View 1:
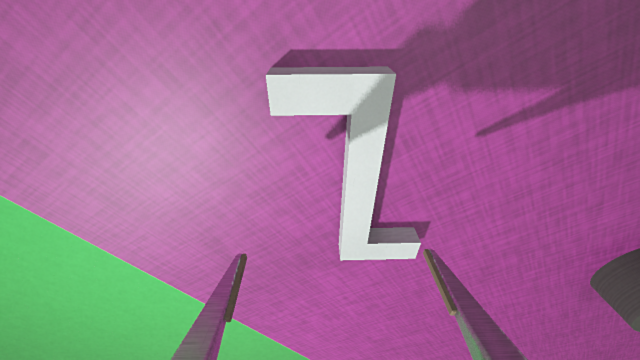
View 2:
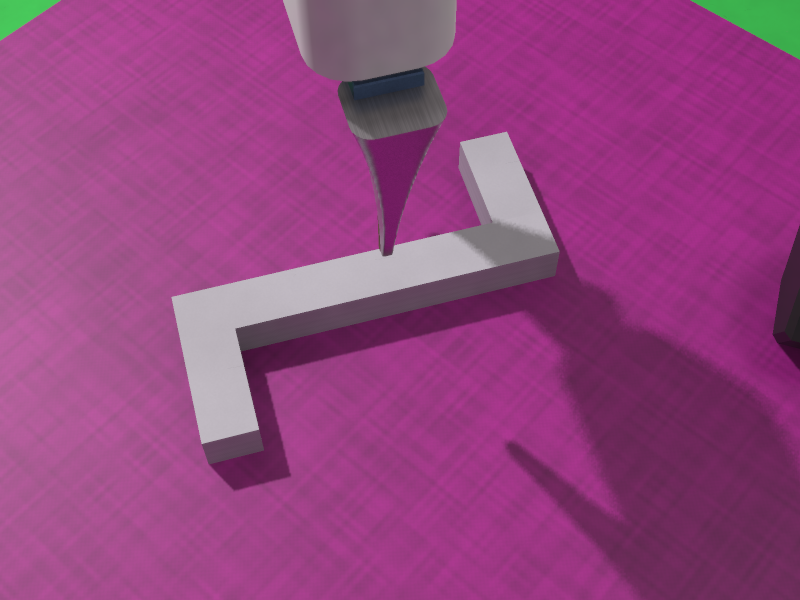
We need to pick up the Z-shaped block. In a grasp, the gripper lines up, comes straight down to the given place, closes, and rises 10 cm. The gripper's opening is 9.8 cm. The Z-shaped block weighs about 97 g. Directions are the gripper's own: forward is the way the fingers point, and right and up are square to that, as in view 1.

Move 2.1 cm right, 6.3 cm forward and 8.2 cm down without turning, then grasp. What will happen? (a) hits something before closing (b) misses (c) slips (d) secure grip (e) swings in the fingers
a

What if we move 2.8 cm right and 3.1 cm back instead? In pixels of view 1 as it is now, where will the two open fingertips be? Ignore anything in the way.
(294, 311) and (508, 304)

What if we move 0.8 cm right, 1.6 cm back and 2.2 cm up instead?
(247, 253) and (464, 247)
